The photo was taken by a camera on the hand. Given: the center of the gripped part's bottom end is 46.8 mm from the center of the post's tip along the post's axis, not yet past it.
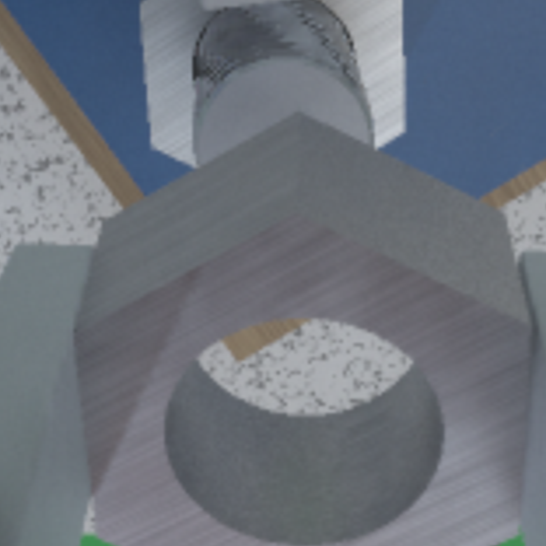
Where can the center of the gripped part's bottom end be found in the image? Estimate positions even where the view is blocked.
[305, 314]
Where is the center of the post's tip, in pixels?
[284, 145]
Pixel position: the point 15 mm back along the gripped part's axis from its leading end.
[304, 401]
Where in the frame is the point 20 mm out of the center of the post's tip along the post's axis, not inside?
[292, 203]
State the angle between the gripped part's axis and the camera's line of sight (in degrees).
32
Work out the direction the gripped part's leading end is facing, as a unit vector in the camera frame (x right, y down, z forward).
[0.04, -0.49, 0.87]
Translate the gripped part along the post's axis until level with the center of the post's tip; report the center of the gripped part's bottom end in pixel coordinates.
[284, 154]
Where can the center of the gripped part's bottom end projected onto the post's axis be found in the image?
[306, 303]
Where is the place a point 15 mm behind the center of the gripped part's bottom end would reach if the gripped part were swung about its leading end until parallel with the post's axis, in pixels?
[314, 387]
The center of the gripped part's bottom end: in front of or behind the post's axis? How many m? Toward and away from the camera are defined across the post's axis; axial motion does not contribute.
0.0012 m behind
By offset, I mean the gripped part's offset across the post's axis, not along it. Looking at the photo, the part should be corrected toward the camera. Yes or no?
Yes
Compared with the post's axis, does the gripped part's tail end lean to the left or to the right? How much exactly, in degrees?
4 degrees left
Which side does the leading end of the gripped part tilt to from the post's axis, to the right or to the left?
Right
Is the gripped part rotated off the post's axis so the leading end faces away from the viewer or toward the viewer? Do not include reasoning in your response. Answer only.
Toward
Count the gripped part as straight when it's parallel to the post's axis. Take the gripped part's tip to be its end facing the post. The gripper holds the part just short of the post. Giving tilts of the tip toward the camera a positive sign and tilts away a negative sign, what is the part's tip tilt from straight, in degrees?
+5°
